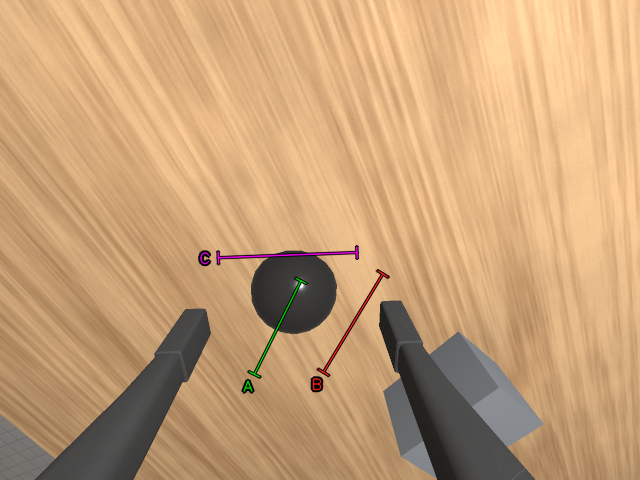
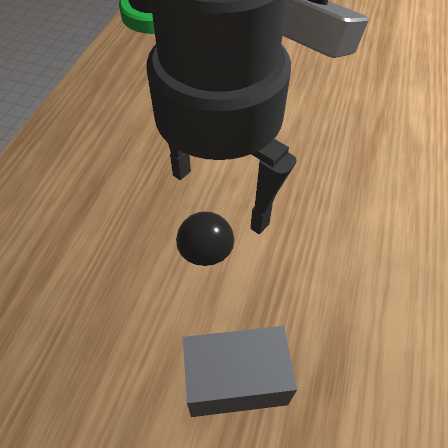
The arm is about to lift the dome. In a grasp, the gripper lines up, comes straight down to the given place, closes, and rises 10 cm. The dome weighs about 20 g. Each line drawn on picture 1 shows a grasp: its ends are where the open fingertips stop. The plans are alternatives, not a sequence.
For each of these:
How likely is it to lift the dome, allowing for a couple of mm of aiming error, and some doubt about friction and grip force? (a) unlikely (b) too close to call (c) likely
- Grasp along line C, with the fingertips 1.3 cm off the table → a
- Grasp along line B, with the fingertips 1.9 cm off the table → a
